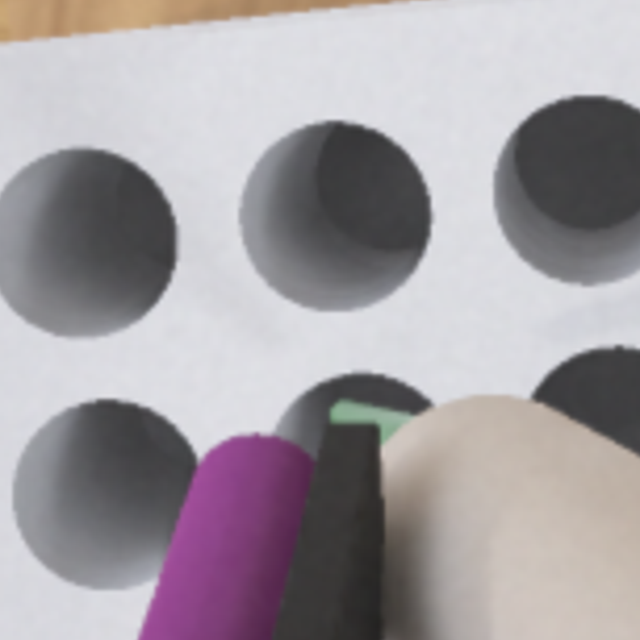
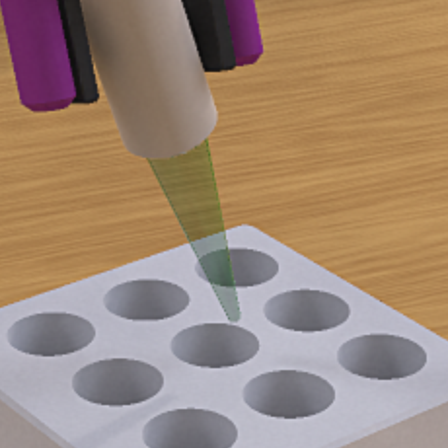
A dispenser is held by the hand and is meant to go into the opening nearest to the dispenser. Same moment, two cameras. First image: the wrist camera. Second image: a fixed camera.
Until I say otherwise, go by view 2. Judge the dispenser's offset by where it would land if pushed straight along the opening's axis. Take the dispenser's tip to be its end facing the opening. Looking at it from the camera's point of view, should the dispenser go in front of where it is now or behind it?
behind
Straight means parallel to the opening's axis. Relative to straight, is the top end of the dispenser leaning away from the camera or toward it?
It leans 12 degrees toward the camera.
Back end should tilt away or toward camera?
away
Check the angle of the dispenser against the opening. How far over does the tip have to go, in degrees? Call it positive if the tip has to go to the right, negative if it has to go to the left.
-15°
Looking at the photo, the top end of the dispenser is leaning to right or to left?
left
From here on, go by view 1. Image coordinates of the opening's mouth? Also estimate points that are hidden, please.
[362, 468]
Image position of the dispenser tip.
[344, 414]
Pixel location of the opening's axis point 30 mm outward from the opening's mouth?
[290, 602]
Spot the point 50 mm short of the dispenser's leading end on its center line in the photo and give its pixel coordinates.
[572, 613]
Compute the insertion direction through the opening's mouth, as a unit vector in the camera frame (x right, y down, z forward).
[-0.01, 0.00, 1.00]
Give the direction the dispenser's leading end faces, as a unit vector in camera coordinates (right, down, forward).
[-0.32, 0.04, 0.95]
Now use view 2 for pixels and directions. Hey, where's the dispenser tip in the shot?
[234, 318]
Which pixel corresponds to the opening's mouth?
[214, 345]
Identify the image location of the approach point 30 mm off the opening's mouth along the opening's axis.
[214, 165]
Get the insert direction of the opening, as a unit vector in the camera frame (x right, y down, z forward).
[0.00, 0.86, 0.50]
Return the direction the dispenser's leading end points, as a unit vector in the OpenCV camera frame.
[0.25, 0.72, 0.65]
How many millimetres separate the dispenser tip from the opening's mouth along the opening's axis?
7.2 mm
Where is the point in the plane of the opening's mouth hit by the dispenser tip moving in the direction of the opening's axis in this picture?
[234, 359]
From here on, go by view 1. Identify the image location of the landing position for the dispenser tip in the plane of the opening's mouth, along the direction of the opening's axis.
[358, 393]
